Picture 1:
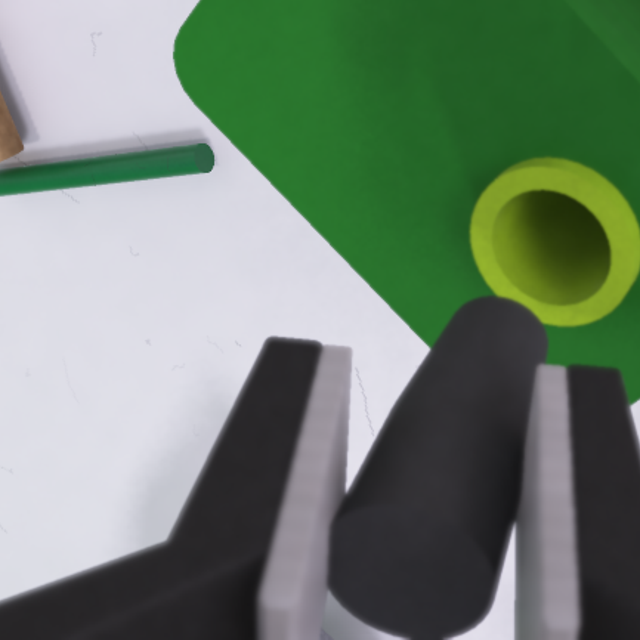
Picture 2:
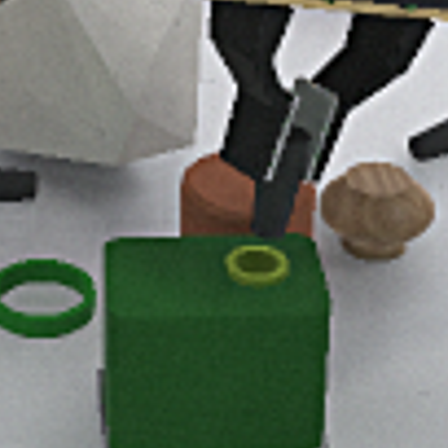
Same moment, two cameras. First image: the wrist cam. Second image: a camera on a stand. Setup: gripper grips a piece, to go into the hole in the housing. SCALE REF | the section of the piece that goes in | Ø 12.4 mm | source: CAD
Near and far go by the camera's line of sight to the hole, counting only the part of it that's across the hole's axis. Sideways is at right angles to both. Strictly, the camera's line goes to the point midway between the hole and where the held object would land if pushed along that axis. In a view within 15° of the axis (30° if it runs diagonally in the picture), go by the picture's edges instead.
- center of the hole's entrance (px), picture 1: [550, 248]
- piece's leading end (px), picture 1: [498, 339]
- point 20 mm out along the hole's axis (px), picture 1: [470, 345]
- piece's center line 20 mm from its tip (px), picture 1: [445, 474]
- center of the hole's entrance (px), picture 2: [257, 262]
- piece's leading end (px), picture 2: [267, 232]
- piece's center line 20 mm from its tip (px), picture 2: [280, 169]
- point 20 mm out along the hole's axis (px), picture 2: [259, 203]
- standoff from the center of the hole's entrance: 12.4 mm
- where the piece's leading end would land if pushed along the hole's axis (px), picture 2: [266, 268]
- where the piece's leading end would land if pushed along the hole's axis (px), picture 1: [544, 281]
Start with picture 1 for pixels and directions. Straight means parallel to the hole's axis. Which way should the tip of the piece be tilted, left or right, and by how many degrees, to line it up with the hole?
Right, 10 degrees
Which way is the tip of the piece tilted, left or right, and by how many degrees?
Left, 10 degrees
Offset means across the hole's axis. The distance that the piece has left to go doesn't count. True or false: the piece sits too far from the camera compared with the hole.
True
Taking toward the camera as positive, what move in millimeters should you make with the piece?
3.5 mm
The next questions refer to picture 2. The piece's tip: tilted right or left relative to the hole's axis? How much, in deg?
8 degrees left
